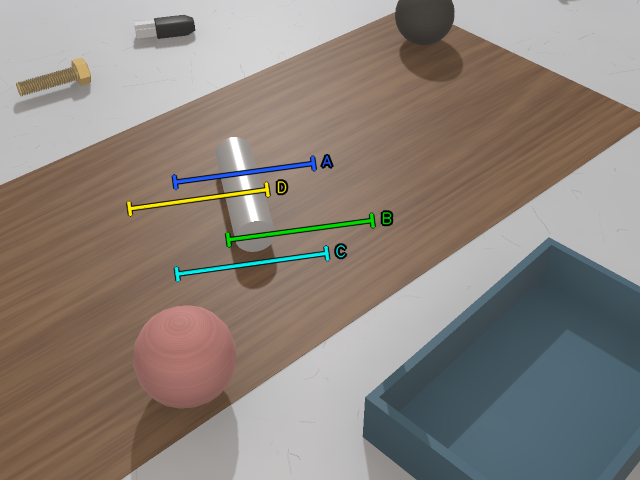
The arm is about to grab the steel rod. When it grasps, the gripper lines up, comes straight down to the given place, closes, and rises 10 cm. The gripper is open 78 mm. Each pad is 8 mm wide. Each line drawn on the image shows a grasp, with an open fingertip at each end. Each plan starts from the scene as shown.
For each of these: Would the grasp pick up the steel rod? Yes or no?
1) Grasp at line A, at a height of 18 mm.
No
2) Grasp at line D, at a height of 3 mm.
Yes
